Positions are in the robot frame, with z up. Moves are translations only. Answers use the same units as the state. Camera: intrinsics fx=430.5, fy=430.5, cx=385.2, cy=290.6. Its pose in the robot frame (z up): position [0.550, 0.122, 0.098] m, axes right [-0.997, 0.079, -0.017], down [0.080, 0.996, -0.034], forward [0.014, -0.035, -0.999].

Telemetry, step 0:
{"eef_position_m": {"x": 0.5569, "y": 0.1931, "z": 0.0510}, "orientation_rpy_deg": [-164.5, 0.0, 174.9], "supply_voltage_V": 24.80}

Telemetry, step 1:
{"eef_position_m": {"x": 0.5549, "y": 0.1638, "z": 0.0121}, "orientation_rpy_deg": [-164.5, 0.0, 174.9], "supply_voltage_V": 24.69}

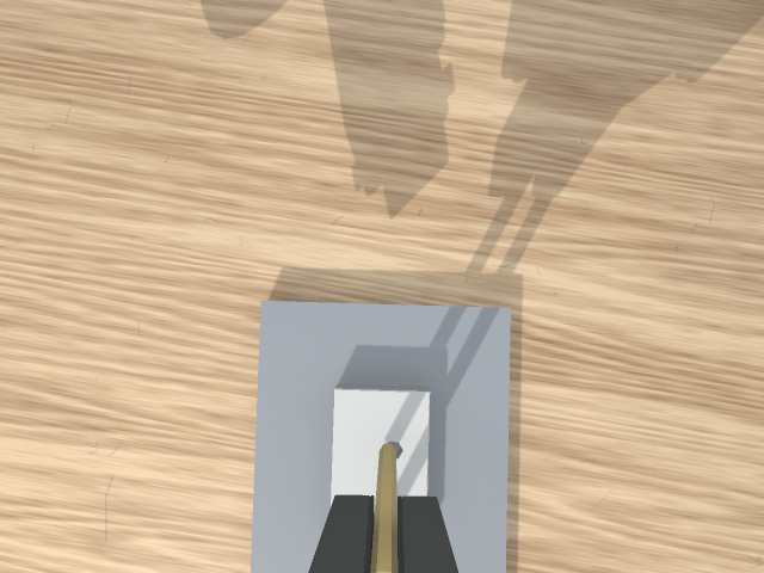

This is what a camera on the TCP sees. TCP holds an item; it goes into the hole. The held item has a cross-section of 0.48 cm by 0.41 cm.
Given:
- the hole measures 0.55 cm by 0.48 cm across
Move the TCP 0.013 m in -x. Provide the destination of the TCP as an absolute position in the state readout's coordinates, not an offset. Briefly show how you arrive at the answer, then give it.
Now at {"x": 0.5549, "y": 0.1638, "z": 0.0121}
Move by {"x": -0.0130, "y": 0.0000, "z": 0.0000}
x: 0.5549 - 0.0130 = 0.5419
y: 0.1638 + 0.0000 = 0.1638
z: 0.0121 + 0.0000 = 0.0121
Answer: {"x": 0.5419, "y": 0.1638, "z": 0.0121}

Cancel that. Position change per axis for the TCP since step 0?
{"x": -0.0020, "y": -0.0293, "z": -0.0389}
